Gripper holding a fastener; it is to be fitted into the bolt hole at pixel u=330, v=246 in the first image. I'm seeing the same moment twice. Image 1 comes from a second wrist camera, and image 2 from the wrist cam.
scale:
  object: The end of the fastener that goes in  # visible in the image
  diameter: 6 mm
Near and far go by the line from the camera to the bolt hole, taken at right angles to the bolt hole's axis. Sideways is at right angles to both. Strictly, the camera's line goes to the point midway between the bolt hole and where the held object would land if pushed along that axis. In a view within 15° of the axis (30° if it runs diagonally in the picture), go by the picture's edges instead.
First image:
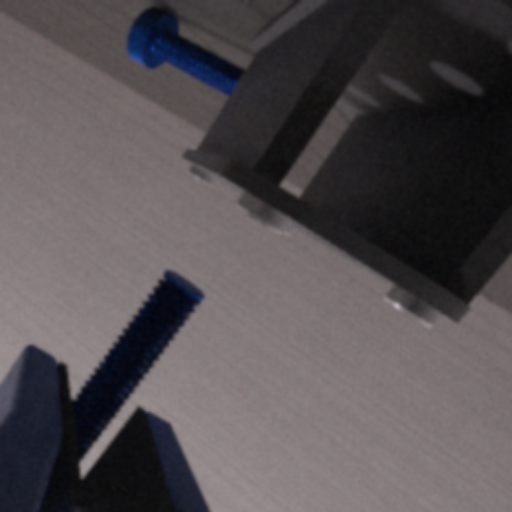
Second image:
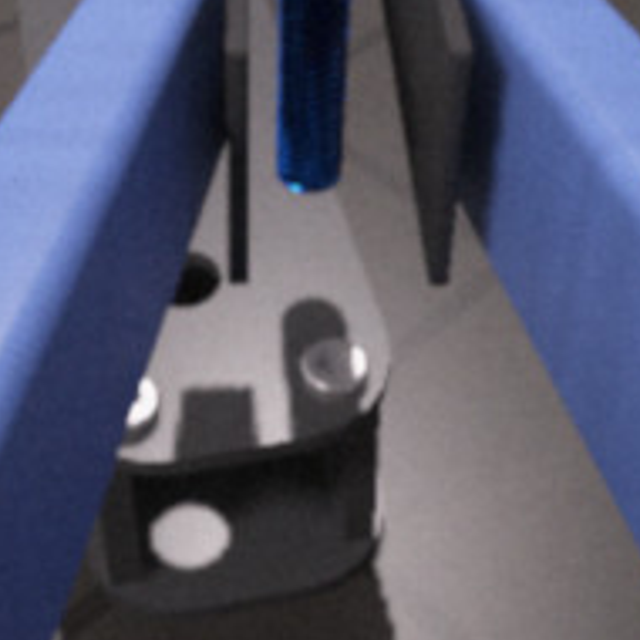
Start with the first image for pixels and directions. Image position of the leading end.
(186, 282)
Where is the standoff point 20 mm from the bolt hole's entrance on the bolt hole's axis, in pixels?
(225, 389)
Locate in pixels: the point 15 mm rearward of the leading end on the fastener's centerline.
(113, 381)
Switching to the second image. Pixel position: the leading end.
(309, 173)
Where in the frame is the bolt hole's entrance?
(183, 278)
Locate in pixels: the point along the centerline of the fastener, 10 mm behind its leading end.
(311, 80)
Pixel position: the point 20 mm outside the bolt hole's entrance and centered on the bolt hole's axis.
(170, 113)
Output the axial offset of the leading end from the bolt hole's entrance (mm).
12
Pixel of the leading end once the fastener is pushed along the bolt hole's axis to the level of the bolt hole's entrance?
(309, 265)
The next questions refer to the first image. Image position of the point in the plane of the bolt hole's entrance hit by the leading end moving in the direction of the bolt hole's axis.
(245, 193)
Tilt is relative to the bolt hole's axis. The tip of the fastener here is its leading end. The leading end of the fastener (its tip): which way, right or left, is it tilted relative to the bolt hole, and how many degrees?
Right, 3°
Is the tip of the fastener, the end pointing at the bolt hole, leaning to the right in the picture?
Yes
